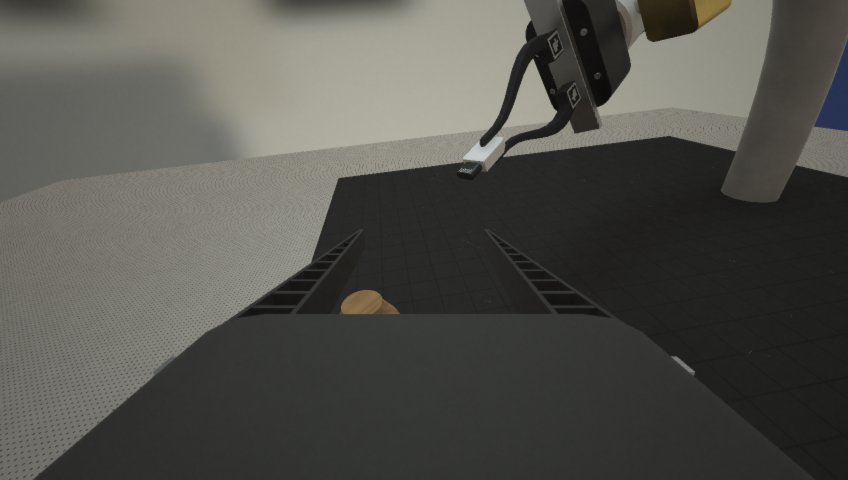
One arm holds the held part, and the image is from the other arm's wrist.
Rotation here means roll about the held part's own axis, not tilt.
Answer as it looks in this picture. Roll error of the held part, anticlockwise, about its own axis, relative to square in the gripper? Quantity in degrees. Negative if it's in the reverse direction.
-15

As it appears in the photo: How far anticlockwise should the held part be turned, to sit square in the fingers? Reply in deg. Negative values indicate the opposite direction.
15

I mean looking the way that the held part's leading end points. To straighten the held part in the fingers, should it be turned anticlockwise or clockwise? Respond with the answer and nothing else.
Clockwise
